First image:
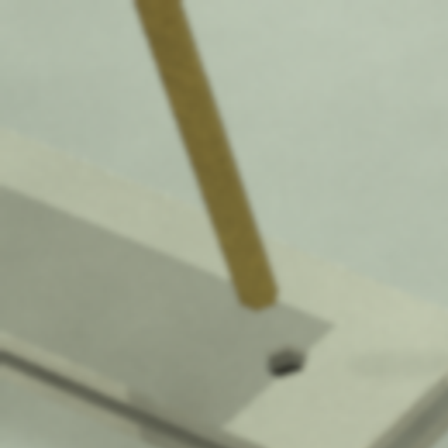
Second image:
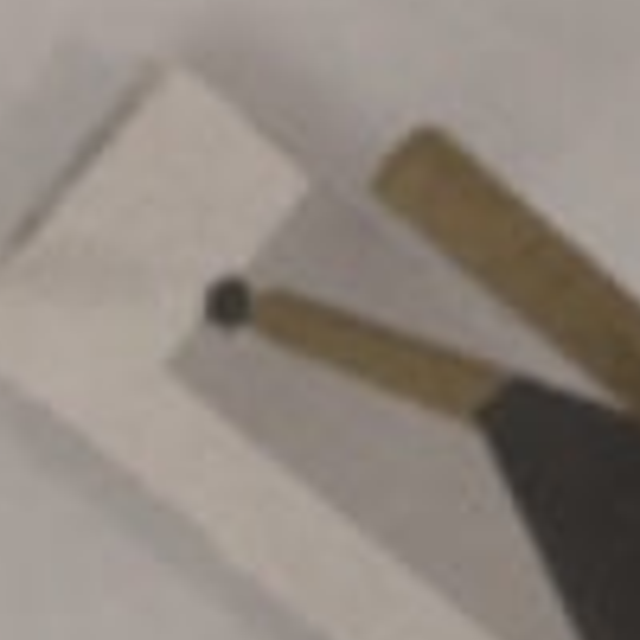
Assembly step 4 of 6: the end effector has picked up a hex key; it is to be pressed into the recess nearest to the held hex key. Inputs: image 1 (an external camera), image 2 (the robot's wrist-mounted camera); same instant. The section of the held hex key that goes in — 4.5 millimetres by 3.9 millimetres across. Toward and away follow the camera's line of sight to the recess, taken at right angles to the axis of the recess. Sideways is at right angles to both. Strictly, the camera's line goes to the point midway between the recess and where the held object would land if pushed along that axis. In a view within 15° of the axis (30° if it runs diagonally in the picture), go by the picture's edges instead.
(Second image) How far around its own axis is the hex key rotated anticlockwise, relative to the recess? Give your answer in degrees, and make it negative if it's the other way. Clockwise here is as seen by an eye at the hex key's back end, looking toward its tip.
0
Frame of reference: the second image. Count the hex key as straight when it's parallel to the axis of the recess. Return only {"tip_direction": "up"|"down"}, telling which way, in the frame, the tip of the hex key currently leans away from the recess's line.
{"tip_direction": "down"}
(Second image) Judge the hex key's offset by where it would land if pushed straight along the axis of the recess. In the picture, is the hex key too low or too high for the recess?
It's too high in the picture.
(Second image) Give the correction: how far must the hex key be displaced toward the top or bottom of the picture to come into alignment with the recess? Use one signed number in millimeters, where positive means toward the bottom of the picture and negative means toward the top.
+0.8 mm
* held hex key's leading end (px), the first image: [260, 299]
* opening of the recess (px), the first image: [283, 360]
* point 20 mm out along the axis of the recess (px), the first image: [243, 216]
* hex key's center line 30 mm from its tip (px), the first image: [181, 70]
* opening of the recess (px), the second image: [232, 303]
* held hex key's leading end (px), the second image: [272, 314]
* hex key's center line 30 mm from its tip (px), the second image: [420, 371]
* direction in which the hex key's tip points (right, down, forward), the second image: [-0.15, -0.12, 0.98]
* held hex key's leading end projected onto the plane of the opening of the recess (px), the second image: [239, 296]
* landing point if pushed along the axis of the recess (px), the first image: [278, 364]
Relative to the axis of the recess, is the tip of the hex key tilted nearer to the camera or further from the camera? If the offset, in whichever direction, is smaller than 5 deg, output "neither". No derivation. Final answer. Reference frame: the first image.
neither
